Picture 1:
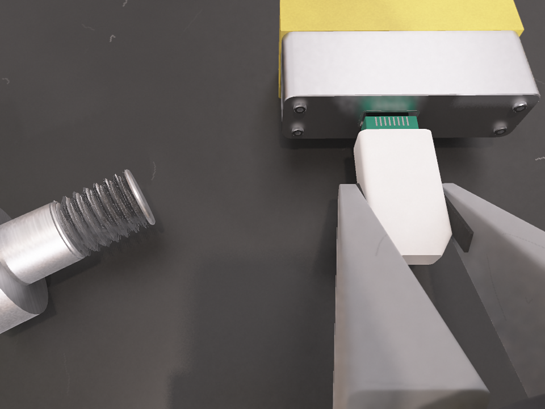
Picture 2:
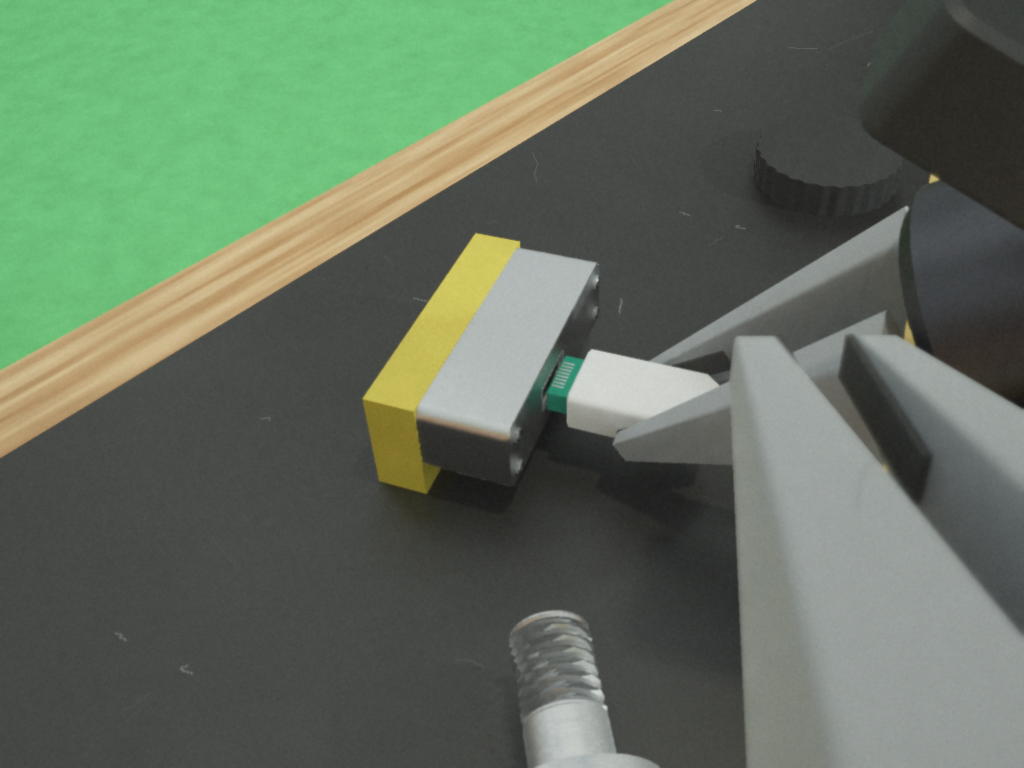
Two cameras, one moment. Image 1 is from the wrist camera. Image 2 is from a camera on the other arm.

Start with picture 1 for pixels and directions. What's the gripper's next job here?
It's lined up and straight, so slide it straight in.

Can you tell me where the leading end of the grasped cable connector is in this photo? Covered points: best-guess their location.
(388, 122)

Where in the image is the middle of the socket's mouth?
(387, 119)

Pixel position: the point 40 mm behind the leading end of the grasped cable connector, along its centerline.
(405, 232)

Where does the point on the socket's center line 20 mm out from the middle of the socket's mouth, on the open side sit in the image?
(395, 170)

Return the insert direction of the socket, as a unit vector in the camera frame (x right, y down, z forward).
[-0.01, -0.90, 0.43]

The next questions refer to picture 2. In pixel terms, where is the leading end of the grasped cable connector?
(556, 382)

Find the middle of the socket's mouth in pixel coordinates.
(552, 380)

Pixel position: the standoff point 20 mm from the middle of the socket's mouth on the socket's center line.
(617, 395)

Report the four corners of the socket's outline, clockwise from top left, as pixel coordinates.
(562, 352), (562, 371), (543, 409), (542, 390)

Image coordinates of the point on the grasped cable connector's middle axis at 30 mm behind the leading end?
(654, 404)

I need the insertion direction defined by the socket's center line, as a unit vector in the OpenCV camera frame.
[-0.93, -0.22, 0.28]

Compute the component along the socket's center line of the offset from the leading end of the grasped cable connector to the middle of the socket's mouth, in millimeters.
1.1 mm

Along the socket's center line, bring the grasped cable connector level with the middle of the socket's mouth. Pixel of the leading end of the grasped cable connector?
(552, 381)

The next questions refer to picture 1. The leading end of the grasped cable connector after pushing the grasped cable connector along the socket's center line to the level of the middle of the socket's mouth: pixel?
(387, 119)
